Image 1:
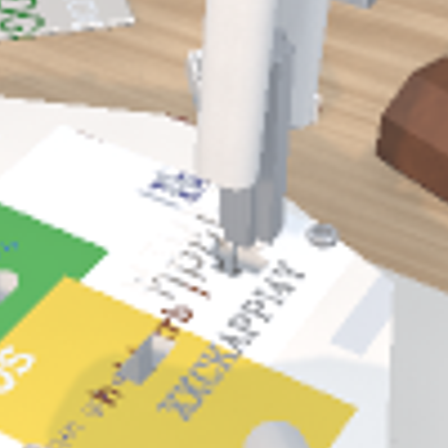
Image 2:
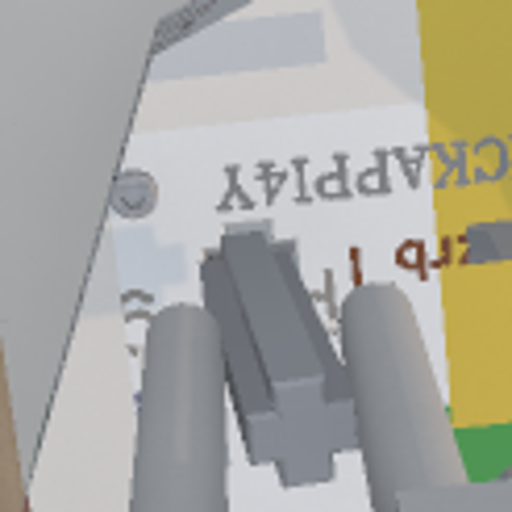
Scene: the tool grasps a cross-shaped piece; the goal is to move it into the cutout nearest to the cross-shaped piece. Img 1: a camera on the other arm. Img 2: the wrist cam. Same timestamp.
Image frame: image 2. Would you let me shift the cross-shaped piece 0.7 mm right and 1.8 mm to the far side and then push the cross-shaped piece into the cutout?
No. Swing the cross-shaped piece's tail end 6° left, pivoting on its tip. Then make that move, and guide it straight in.
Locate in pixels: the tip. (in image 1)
x=250, y=228
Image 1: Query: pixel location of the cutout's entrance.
x=237, y=254
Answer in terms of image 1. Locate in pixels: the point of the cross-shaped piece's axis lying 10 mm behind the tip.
x=252, y=192
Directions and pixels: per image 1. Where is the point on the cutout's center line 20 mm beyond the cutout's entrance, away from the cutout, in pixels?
x=245, y=176
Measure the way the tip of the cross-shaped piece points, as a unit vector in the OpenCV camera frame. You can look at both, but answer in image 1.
[0.10, 0.68, 0.73]
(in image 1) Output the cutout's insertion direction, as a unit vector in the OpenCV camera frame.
[0.03, 0.74, 0.67]
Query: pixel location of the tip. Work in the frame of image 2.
x=245, y=274
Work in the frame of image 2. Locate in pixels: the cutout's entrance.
x=250, y=268
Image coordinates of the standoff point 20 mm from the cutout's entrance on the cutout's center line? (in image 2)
x=254, y=327
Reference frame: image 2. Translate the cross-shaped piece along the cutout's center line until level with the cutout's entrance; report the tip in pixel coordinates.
x=244, y=255
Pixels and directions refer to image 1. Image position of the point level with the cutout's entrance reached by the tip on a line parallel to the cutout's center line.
x=247, y=256
